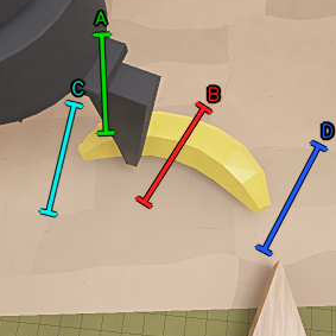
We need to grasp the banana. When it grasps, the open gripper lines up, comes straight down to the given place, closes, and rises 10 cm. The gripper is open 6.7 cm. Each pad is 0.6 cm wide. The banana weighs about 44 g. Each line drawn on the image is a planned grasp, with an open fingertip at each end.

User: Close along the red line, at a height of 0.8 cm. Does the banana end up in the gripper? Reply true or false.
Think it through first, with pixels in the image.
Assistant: Open fingertips: [144, 202] and [203, 107]
Way in: clear.
The fingers overlap it by 1.6 cm from their tips.
Width at the pads: 2.9 cm
Once gripped, the pads press on it about 10° from head-on.
Weight: about 44 g
Center of mass: [179, 147], 0.6 cm horizontally from the middle of where it's gripped
The pads can hold that.
Answer: true
